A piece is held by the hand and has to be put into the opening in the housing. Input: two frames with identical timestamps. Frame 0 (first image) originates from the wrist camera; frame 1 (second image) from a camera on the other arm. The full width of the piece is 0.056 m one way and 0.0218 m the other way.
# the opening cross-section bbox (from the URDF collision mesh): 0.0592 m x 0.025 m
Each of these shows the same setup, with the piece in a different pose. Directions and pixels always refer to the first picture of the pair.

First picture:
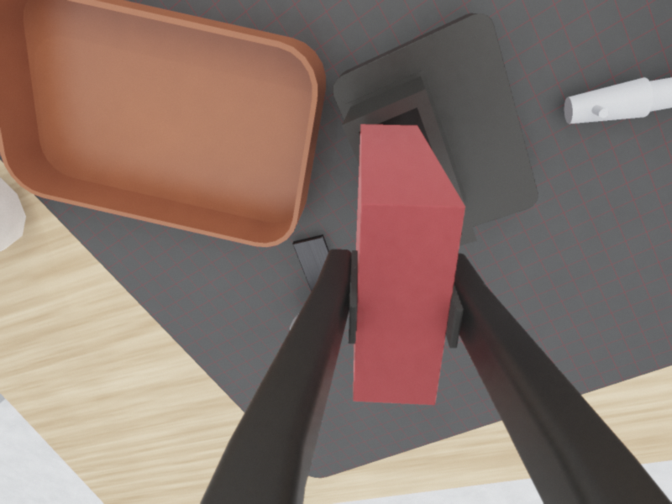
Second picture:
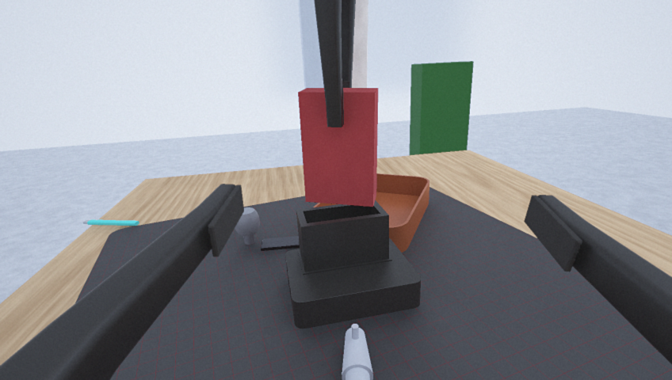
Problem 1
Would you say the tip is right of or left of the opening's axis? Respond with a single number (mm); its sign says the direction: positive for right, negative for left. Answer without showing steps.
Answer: -12
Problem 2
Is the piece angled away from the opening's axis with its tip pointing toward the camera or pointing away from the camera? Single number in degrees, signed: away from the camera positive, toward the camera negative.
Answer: +2

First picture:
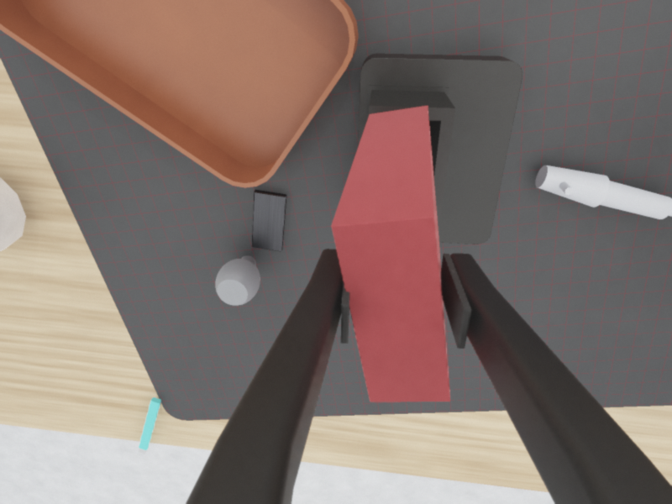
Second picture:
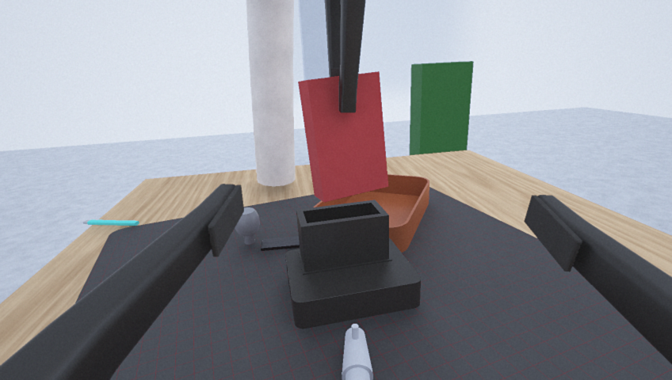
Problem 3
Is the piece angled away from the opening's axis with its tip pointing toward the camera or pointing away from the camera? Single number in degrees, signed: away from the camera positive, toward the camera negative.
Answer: -3
